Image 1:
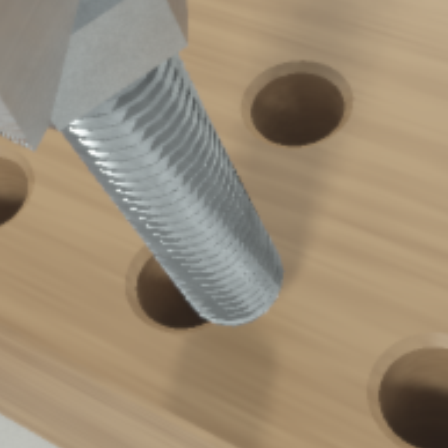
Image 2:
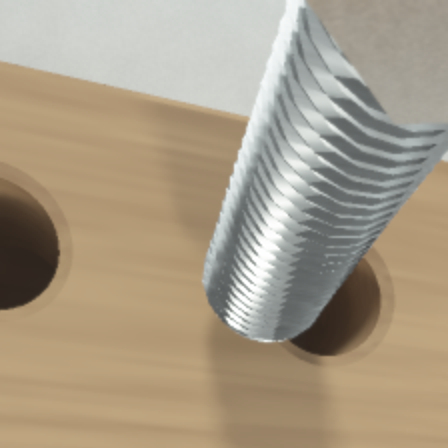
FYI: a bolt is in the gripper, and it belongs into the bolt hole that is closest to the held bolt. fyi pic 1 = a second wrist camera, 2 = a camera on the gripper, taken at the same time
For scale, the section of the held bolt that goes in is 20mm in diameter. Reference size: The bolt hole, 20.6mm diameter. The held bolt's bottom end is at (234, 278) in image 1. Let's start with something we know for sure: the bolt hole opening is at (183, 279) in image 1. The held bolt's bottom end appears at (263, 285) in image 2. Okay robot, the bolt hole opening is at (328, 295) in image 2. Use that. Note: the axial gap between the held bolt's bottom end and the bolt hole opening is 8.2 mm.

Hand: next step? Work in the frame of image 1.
Swing the bolt's tail end 6 degrees to the right and 7 degrees further from the camera, pivoting on its tip. Move the bolt 10 mm to the left and 8 mm further from the camera. Then guide it straight in.
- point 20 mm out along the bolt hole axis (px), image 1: (164, 228)
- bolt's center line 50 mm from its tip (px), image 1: (166, 170)
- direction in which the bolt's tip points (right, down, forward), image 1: [0.34, 0.45, 0.83]
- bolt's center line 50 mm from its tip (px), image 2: (331, 158)
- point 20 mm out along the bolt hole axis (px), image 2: (356, 280)
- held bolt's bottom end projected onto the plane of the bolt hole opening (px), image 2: (255, 291)
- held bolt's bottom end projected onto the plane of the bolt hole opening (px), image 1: (240, 298)
